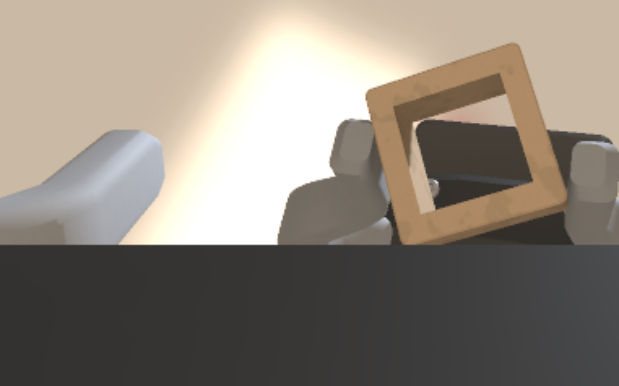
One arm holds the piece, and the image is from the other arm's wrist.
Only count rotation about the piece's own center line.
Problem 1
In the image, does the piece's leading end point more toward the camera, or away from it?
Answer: toward
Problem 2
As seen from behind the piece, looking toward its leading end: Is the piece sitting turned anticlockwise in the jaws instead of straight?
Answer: no
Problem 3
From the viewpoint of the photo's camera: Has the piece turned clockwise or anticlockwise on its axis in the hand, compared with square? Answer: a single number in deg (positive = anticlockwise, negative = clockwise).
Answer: +22.2
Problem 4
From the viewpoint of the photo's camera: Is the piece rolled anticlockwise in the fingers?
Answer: yes
